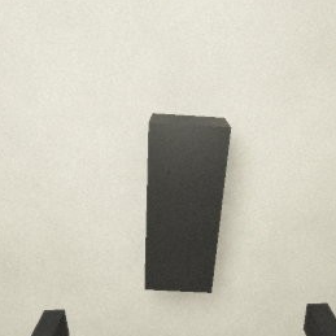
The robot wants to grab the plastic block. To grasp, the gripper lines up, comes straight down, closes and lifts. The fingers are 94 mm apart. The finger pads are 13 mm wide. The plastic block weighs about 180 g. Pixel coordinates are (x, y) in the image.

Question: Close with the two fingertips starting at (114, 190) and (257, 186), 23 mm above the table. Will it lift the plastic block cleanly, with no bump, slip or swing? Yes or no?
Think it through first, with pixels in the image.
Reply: Way in: clear.
The fingers overlap it by 12 mm from their tips.
Width at the pads: 48 mm
Once gripped, the pads press on it about 5° from head-on.
Weight: about 180 g
Center of mass: (183, 206), 15 mm horizontally from the middle of where it's gripped
The pads can hold that.
Answer: Yes
